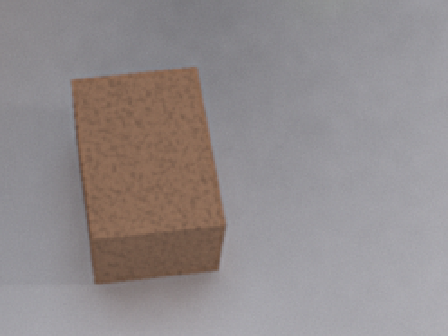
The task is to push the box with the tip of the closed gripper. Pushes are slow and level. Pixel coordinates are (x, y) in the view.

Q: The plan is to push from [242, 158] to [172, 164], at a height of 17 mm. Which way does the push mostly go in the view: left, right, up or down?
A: left

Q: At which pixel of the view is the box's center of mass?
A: [145, 176]

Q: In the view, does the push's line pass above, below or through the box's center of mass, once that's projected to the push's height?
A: Above it

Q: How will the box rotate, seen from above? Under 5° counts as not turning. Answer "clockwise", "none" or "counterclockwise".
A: counterclockwise
